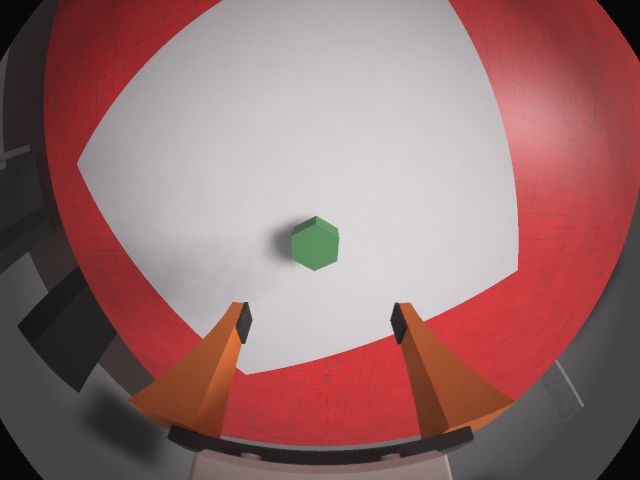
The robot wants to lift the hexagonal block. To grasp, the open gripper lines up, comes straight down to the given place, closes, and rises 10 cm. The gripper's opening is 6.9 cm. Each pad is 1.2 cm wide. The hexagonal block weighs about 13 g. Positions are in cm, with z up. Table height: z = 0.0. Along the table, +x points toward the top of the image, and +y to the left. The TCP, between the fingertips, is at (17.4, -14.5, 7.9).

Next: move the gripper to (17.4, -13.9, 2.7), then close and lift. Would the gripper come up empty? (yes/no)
yes

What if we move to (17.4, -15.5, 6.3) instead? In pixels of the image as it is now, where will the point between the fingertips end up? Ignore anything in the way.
(340, 292)

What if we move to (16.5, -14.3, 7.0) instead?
(318, 313)
